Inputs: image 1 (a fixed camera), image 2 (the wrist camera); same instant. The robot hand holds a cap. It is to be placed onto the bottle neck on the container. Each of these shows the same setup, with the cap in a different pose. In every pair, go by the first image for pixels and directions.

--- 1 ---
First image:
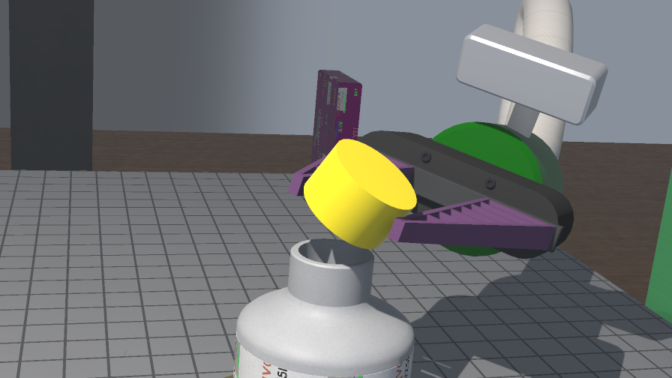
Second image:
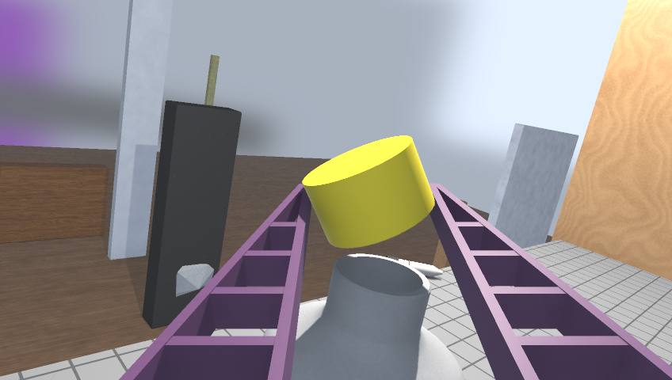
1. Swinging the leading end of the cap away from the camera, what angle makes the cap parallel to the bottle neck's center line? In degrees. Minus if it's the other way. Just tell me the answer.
-14
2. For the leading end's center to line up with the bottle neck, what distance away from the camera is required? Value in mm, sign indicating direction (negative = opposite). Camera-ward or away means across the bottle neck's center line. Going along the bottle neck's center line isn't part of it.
4
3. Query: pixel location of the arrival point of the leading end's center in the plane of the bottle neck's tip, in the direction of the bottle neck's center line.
(339, 256)
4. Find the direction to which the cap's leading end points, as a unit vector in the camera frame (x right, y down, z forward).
[-0.58, 0.70, 0.42]
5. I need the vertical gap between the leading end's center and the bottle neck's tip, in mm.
17 mm

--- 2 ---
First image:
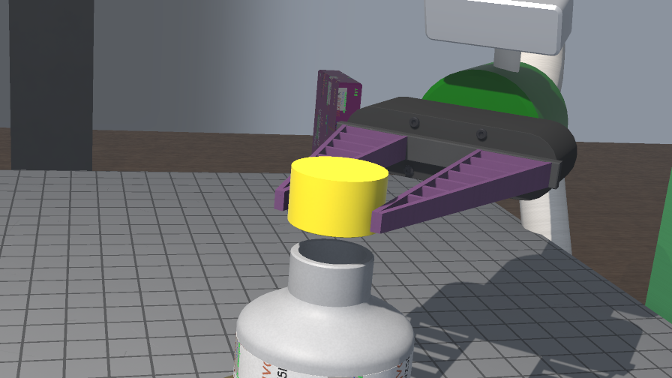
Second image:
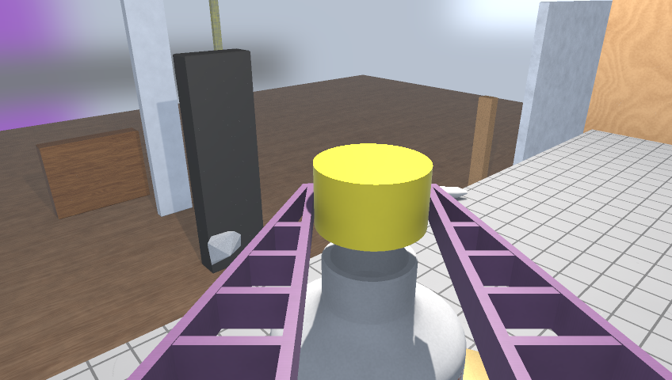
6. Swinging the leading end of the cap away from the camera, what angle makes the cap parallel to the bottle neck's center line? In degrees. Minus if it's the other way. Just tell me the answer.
0
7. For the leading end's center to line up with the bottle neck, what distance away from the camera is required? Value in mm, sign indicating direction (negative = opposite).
0
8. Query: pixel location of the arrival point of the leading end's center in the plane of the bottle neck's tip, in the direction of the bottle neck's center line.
(332, 252)
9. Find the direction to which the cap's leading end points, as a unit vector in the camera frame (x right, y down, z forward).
[-0.08, 0.96, 0.27]
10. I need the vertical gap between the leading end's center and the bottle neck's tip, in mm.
12 mm

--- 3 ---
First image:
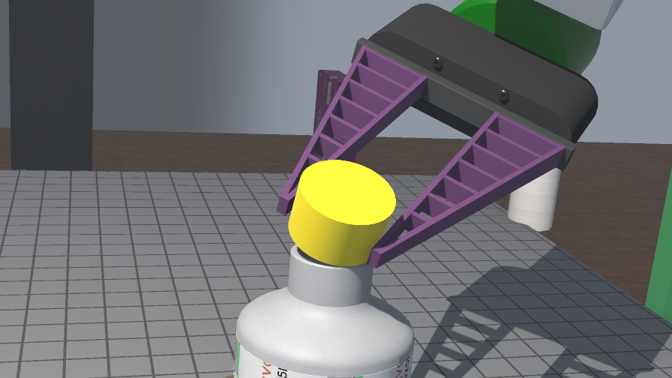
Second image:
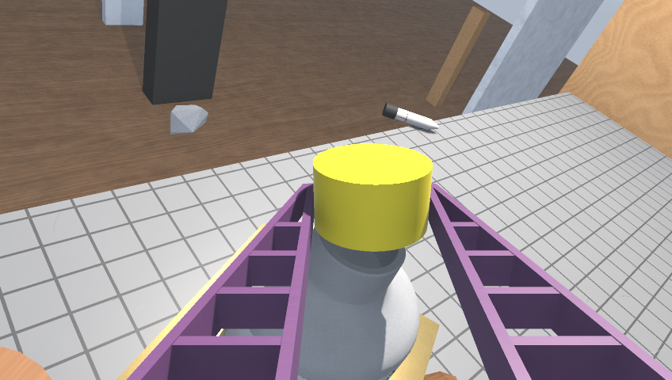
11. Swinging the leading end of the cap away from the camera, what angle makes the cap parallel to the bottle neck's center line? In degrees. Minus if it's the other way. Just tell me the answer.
-23
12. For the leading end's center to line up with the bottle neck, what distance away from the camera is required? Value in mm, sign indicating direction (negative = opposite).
-1
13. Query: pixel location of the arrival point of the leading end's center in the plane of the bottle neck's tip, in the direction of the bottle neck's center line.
(333, 251)
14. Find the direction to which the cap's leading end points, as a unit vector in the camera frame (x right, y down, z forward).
[-0.23, 0.76, 0.61]
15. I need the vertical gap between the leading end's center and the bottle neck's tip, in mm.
7 mm

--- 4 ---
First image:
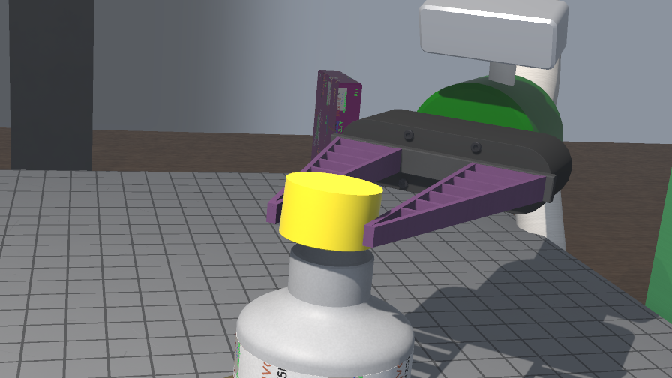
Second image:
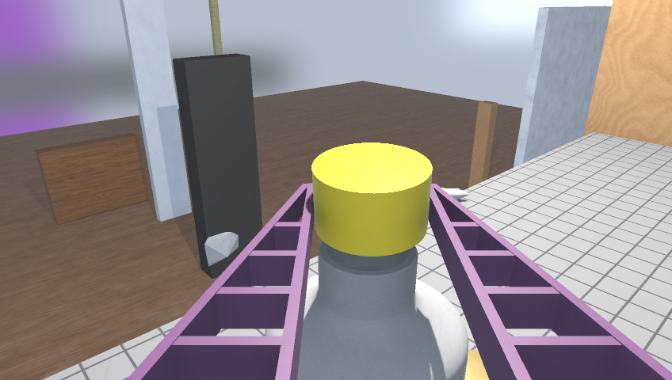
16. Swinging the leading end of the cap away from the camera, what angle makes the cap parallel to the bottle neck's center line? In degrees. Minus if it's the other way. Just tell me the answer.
4
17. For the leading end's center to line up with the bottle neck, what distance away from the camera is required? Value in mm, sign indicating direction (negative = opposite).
3
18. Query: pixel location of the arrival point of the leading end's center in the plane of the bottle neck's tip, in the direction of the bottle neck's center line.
(325, 254)
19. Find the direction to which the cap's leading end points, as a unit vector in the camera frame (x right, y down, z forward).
[-0.14, 0.97, 0.20]
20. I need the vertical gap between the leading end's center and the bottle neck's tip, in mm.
7 mm

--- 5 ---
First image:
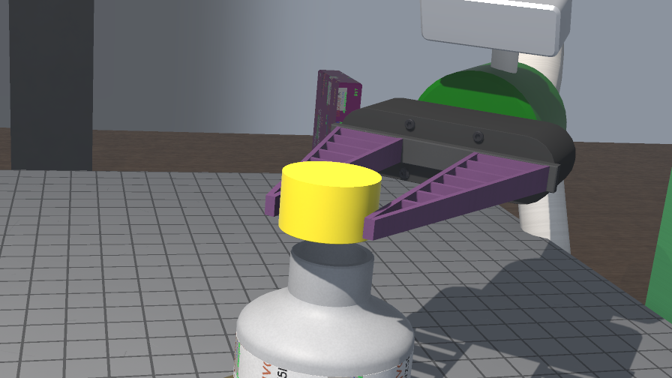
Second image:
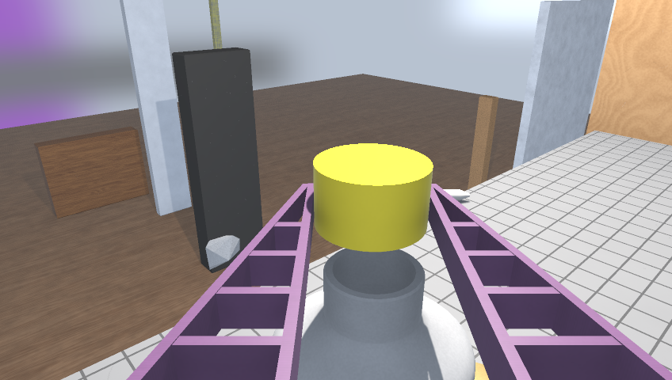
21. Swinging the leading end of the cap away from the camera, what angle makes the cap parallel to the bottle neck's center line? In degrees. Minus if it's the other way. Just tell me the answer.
0
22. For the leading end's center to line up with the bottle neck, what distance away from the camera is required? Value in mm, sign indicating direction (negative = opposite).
8
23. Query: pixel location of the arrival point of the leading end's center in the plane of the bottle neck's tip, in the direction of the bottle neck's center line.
(324, 258)
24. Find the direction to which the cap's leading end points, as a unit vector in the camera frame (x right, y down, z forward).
[-0.08, 0.96, 0.26]
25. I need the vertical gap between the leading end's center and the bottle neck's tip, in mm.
12 mm
